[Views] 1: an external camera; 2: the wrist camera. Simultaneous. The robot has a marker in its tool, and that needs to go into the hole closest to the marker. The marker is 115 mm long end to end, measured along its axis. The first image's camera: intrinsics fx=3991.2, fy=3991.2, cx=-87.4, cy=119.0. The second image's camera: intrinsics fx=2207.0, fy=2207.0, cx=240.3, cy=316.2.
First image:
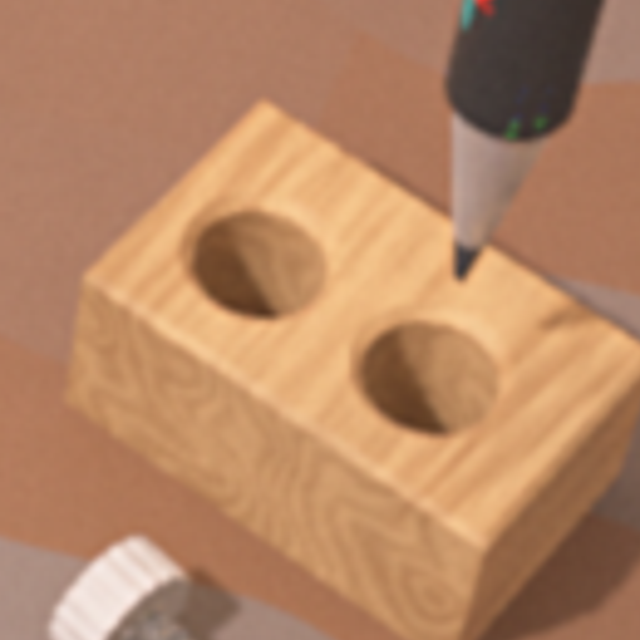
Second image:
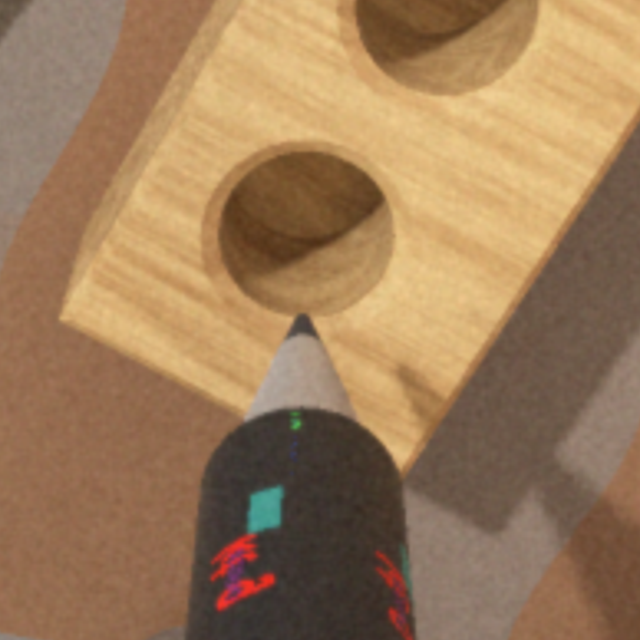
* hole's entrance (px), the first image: [431, 369]
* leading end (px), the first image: [460, 278]
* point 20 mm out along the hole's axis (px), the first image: [453, 283]
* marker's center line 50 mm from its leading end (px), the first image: [523, 38]
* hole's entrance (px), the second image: [306, 241]
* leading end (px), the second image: [302, 320]
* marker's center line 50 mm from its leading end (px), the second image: [301, 557]
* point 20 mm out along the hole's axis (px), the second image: [306, 308]
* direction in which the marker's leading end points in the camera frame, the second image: [0.03, -0.37, 0.93]
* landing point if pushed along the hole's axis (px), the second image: [303, 246]
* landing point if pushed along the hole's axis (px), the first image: [435, 372]
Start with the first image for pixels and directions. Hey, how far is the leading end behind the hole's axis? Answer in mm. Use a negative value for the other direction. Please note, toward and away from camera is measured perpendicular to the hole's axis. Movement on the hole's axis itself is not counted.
-0.3
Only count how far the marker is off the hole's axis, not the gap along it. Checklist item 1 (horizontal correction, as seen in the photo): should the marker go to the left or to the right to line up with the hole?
Left
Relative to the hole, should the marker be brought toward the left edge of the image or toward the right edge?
It should be brought toward the left edge.
